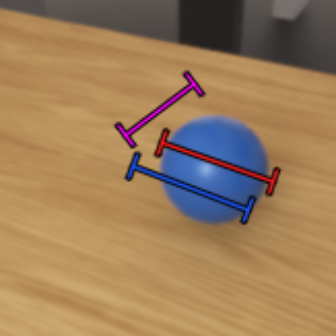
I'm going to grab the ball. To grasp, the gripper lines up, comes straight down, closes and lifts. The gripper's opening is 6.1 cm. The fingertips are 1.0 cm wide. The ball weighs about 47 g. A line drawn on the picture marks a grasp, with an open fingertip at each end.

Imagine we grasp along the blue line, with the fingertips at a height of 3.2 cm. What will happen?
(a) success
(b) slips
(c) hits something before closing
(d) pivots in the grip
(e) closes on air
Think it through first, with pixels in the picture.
Open fingertips: (133, 166) and (248, 210)
Way in: clear.
The fingers overlap it by 1.1 cm from their tips.
They meet a corner or a slope.
That's too steep for friction to hold.
Answer: b
